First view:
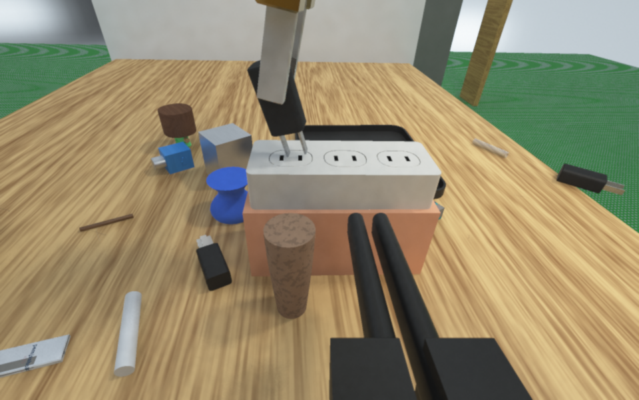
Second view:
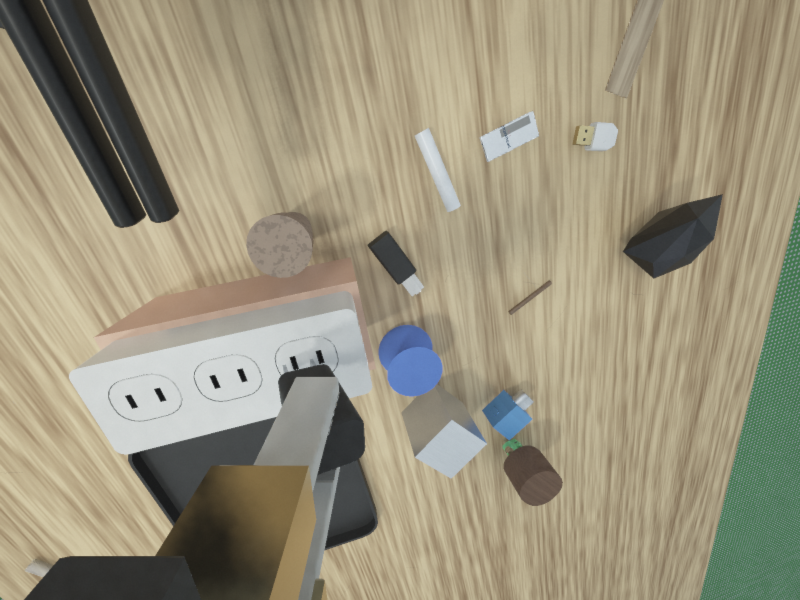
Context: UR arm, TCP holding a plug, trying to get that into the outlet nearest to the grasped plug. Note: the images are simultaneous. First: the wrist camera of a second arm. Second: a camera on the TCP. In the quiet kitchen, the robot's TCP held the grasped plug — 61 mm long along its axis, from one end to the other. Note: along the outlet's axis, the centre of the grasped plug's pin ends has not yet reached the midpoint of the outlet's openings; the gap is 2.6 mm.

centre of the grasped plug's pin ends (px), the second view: (298, 367)
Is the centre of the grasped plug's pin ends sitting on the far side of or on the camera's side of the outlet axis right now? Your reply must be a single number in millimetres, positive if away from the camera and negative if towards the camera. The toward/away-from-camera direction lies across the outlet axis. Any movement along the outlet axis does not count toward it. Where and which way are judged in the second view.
3
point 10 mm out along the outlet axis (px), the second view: (305, 370)
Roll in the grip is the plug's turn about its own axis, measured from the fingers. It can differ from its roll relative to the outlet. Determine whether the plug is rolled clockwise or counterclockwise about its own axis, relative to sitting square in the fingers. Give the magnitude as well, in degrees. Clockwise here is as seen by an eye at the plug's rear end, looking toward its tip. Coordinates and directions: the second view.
clockwise, 1 degree
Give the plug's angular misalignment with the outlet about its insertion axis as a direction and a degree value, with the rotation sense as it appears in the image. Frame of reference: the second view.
clockwise 9 deg
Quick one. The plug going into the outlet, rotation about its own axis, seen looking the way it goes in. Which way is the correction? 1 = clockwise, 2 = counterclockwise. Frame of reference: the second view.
2
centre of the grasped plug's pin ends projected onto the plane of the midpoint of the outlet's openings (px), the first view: (297, 156)
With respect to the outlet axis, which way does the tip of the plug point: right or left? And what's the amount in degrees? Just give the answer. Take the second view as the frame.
left, 14 degrees
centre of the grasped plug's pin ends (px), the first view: (297, 153)
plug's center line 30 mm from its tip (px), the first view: (283, 112)
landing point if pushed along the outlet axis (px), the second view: (299, 364)
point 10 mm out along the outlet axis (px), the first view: (290, 144)
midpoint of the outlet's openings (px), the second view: (307, 360)
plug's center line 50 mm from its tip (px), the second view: (324, 427)
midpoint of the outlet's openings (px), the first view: (290, 157)
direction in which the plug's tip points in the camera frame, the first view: [0.24, 0.77, 0.59]
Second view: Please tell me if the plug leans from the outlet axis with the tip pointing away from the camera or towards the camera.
away
